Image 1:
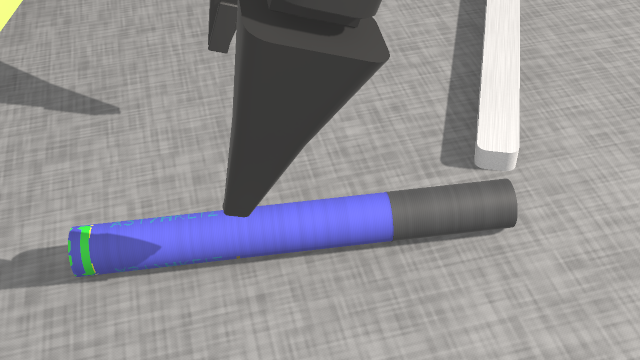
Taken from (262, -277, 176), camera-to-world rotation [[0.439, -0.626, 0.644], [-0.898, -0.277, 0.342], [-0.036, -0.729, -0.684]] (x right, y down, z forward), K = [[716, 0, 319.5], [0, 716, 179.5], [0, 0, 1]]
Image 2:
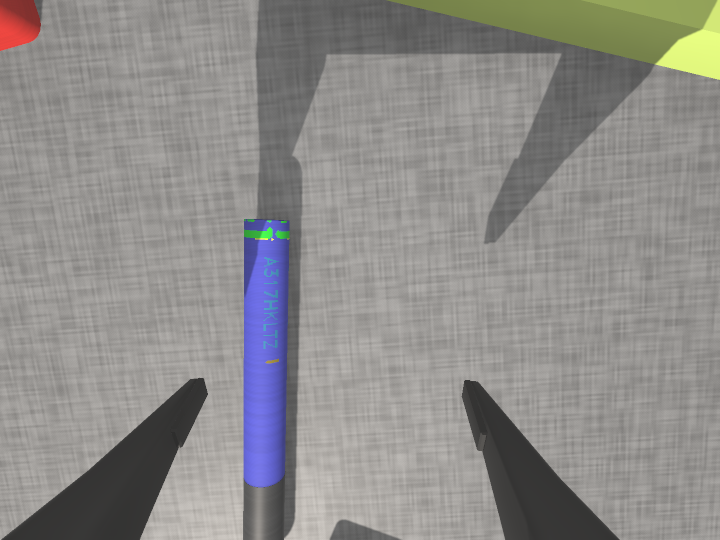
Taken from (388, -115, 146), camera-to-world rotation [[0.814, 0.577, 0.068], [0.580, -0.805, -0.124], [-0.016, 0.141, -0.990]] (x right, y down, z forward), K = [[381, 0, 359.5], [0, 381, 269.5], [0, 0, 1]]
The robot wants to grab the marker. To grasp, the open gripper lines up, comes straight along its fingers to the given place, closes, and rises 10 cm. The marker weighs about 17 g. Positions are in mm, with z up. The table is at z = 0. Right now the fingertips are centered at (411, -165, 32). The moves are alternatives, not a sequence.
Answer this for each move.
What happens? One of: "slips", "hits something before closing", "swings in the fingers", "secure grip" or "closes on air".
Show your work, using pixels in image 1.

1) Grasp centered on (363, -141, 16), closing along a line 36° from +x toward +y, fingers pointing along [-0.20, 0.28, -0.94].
Open fingertips: (94, 148) and (78, 340)
Their height above the table: 16 mm
Way in: clear.
The fingers overlap it by 2 mm from their tips.
They meet a corner or a slope.
That's too steep for friction to hold.
Answer: slips

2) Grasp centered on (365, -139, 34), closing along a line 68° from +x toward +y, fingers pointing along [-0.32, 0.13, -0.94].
Open fingertips: (9, 121) and (139, 259)
Their height above the table: 34 mm
Way in: clear.
Between the pads: nothing. They close 17 mm short of it.
Answer: closes on air
